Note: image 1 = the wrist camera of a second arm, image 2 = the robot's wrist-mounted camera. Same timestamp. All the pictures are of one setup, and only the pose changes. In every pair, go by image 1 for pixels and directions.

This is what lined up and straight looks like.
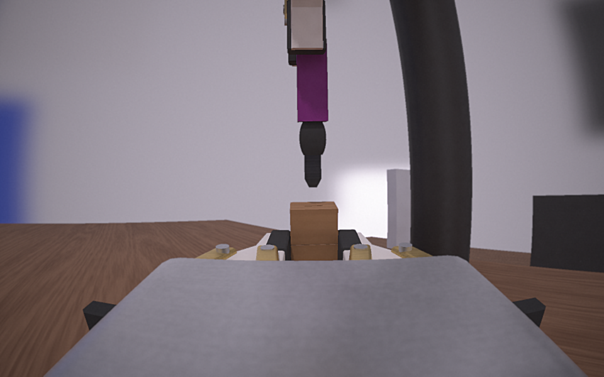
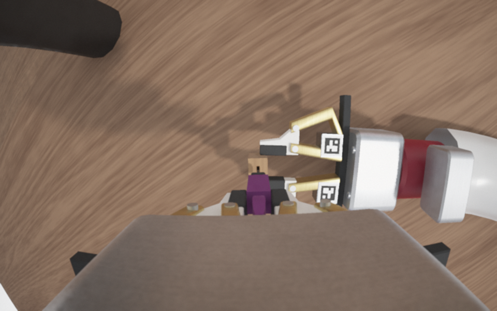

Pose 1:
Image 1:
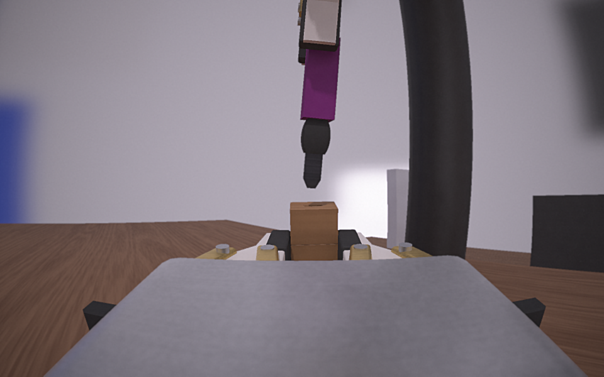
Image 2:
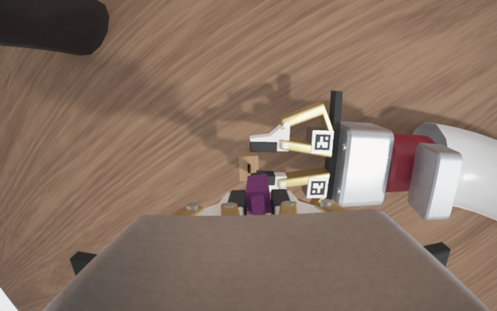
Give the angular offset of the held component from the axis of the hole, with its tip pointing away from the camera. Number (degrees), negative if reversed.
-4
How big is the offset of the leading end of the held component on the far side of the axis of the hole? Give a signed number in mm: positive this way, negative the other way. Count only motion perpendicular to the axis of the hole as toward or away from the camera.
-6
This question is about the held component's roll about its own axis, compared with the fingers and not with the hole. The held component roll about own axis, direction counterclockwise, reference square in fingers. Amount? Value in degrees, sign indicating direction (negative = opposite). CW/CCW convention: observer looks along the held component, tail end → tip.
+5
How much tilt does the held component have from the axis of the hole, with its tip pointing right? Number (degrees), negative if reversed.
-5
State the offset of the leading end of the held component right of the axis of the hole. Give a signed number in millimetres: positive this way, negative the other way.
-1
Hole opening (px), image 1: [313, 205]
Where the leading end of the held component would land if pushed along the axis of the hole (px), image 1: [311, 208]
